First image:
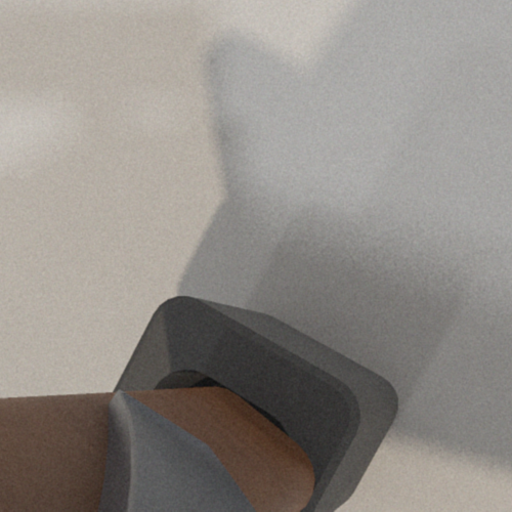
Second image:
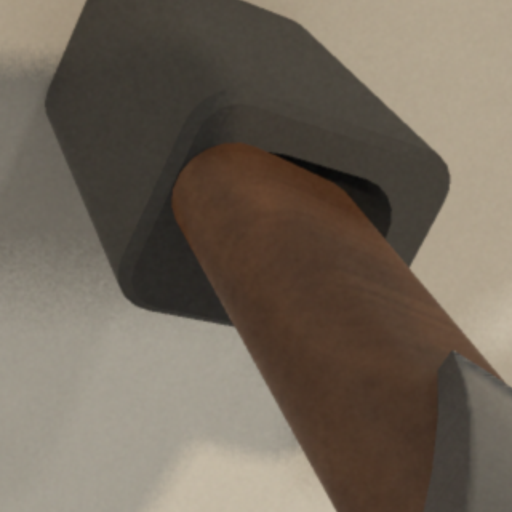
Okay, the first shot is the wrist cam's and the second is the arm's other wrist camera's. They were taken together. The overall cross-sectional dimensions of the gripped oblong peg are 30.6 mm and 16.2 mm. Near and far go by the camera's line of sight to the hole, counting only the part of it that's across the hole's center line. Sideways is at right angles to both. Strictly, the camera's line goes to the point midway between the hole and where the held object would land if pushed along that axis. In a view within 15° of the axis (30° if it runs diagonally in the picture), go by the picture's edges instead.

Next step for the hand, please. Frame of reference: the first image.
Turn the gripped oblong peg 8° counterclockwise, as seen from its tail end. Move the gripped oblong peg 4.9 mm up in the image and 4.6 mm away from the camera. Then push it straight in.
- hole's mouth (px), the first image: (216,432)
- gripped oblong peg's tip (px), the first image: (243,451)
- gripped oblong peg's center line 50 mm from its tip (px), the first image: (146,480)
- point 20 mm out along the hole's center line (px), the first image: (182,439)
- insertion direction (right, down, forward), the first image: [0.44, 0.14, 0.89]
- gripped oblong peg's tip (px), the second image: (266,210)
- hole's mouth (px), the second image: (301,217)
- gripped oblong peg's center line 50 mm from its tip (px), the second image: (414,422)
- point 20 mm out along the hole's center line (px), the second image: (353,286)
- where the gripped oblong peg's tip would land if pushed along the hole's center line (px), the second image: (264,206)
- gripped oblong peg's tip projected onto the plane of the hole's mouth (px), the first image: (244,450)
